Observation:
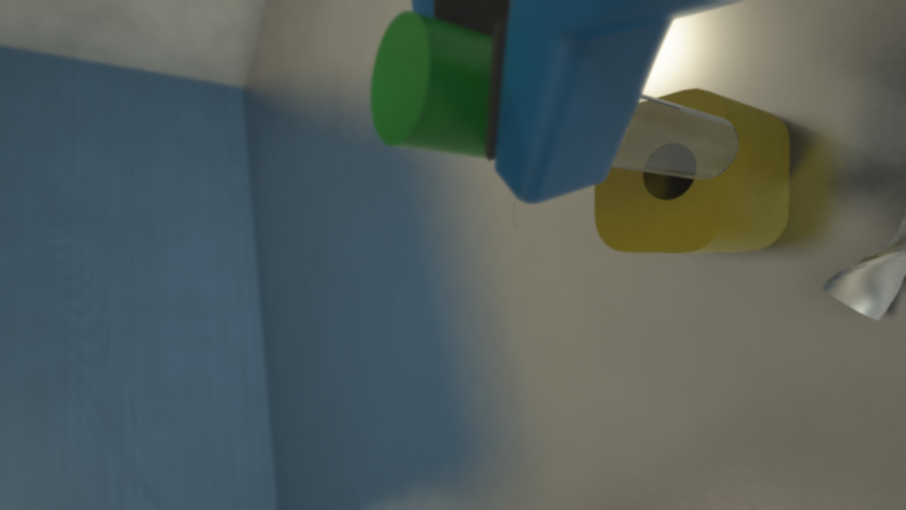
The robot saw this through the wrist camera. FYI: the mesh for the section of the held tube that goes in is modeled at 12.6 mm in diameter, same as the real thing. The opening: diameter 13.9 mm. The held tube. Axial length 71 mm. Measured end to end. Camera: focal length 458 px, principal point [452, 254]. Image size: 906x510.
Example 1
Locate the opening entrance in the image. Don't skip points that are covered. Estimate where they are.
[668, 171]
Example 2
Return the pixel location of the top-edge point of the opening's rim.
[677, 143]
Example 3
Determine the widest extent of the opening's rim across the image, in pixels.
59
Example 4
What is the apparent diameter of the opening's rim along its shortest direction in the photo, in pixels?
51
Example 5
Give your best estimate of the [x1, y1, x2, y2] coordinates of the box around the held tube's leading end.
[681, 120, 737, 176]
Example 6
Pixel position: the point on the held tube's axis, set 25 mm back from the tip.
[632, 132]
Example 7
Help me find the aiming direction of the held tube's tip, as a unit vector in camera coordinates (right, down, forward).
[0.83, -0.01, 0.56]
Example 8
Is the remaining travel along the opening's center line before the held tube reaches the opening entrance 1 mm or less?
No
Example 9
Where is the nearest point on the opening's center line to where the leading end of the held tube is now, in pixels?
[640, 167]
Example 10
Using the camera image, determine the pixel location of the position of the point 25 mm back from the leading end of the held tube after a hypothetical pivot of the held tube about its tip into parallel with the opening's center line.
[632, 132]
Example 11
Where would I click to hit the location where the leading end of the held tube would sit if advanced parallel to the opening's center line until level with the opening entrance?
[735, 154]
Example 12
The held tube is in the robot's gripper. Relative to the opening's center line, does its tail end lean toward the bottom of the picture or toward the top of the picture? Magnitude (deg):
0.0 degrees
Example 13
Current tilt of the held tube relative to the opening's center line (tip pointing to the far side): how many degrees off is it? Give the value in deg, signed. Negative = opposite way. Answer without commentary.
0.0
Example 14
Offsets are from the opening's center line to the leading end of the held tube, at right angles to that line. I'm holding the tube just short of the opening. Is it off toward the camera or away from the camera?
It's off toward the camera.
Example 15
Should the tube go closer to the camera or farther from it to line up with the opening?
Farther
